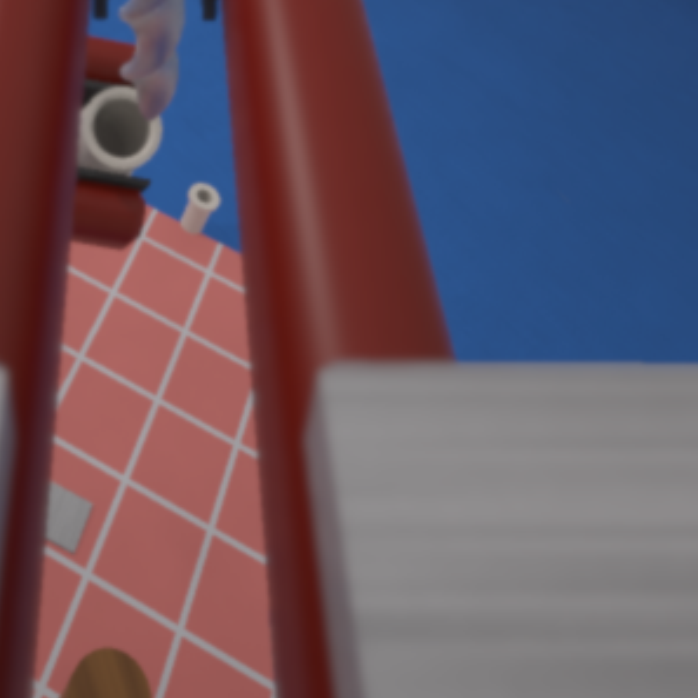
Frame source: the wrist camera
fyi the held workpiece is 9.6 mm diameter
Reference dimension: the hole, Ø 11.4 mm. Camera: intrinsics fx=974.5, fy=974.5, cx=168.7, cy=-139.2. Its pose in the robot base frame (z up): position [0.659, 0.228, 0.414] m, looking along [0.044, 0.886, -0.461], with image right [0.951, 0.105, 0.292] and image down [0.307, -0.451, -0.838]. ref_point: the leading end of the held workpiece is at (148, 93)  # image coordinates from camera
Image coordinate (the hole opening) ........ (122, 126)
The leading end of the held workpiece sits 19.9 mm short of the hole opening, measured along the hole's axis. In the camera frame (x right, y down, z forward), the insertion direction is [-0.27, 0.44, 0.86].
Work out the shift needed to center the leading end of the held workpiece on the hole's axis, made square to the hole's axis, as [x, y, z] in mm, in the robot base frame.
[0.5, -1.3, -0.9]
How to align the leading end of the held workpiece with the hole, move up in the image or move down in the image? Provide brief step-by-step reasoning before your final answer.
Leading end at (148, 93), hole at (122, 126)
Gap along the axis ≈ 19.9 mm
Pushed straight in, it lands at (122, 117)
Its miss has a component of 9.0 px up in the image
Scale that way ≈ 5.29 px/mm
Offset = 9.0 / 5.29 = 1.7 mm
So: down
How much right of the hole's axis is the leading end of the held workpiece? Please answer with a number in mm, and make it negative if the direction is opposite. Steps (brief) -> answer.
Leading end at (148, 93), hole at (122, 126)
Gap along the axis ≈ 19.9 mm
Pushed straight in, it lands at (122, 117)
Its miss has a component of 0.5 px left
Scale that way ≈ 5.1 px/mm
Offset = 0.5 / 5.1 = 0.1 mm
So: -0.1
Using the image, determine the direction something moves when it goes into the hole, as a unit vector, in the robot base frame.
[-0.09, 0.53, -0.84]
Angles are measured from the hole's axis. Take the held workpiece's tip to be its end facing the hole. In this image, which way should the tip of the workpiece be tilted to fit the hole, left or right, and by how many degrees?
Left, 14 degrees
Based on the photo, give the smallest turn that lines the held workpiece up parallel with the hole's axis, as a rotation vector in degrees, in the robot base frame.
[1, 13, 8]
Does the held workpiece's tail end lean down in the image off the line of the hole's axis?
no
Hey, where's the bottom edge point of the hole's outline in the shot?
(122, 157)
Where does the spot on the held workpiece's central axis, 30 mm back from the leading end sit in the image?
(151, 28)
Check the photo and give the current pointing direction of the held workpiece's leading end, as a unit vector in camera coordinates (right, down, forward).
[-0.03, 0.53, 0.85]
